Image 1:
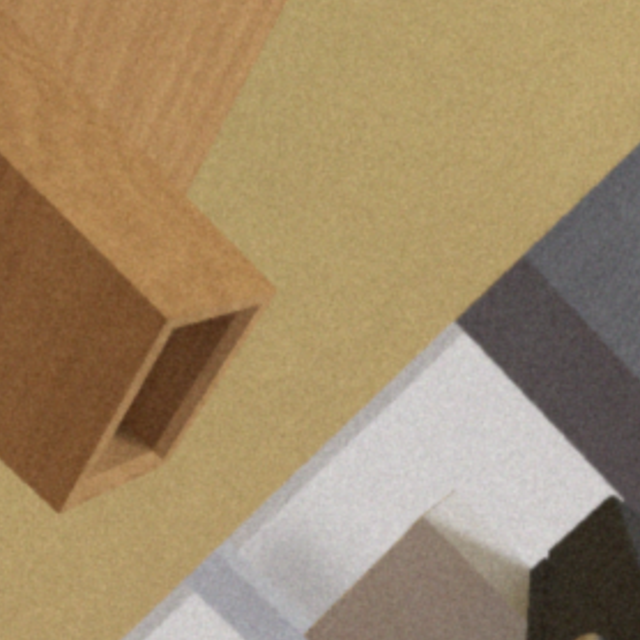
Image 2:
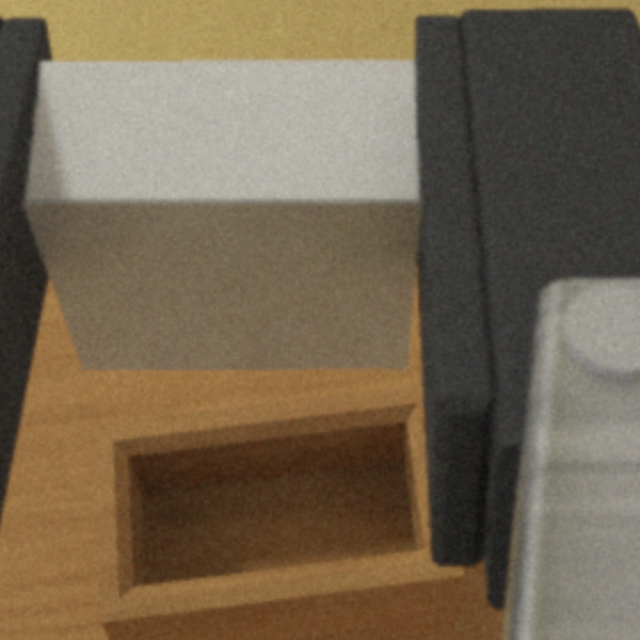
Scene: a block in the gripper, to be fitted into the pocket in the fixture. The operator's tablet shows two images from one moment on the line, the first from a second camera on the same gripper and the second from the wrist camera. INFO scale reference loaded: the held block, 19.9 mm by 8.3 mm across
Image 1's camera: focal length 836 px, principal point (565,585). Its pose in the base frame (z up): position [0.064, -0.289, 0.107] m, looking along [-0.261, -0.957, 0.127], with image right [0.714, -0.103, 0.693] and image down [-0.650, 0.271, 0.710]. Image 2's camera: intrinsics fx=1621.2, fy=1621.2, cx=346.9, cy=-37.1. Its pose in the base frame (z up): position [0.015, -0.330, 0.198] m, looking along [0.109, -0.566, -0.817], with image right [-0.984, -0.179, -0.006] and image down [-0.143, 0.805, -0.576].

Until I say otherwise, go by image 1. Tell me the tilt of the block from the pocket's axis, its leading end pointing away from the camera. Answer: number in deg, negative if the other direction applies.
0
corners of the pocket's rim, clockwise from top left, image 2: (126,451), (407,417), (426,545), (132,583)
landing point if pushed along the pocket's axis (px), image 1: (202,389)
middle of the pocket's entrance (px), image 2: (273,498)
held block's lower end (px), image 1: (377,562)
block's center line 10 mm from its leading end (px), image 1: (447,633)
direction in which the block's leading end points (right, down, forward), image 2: [0.00, 0.57, 0.82]
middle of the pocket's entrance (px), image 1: (167,403)
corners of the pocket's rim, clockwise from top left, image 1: (176,334), (250,313), (159,457), (87,490)
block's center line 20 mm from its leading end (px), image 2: (228,156)
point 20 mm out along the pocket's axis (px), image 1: (324,557)
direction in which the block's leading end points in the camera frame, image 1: [-0.69, -0.72, -0.13]

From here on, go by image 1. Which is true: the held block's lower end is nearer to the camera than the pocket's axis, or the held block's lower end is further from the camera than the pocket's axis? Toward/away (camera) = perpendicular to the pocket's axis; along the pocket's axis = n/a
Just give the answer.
further

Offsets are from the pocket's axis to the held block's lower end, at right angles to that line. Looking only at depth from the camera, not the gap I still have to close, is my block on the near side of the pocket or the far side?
It's on the far side.
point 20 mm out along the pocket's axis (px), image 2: (259,400)
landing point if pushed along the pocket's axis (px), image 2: (265,434)
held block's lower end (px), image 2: (247,307)

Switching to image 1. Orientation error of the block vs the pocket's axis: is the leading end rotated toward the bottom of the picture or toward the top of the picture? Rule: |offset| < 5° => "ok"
ok
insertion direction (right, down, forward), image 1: [-0.69, -0.71, -0.13]

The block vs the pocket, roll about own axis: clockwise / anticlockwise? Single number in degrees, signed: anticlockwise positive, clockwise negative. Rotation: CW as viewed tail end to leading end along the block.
-7
